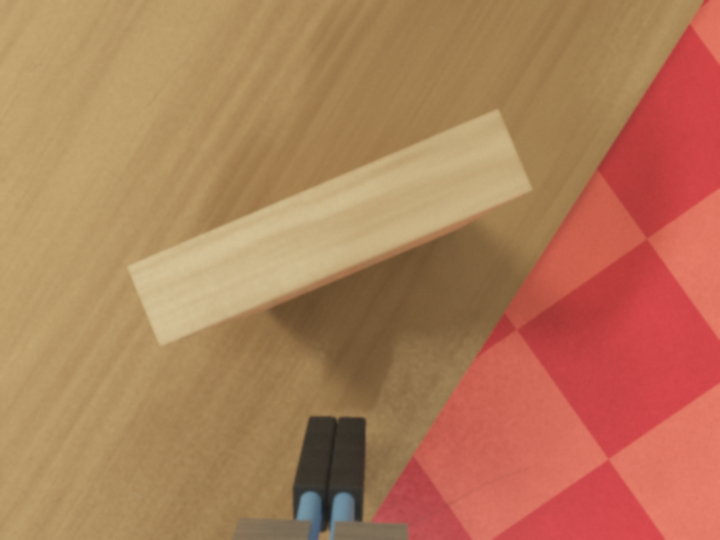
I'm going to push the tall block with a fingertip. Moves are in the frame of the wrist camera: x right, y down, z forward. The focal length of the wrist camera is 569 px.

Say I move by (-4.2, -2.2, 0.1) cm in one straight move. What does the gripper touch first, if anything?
Nothing

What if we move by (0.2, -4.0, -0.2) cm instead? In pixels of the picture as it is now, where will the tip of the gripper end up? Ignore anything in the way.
(343, 285)

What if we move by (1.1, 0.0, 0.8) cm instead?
(377, 428)
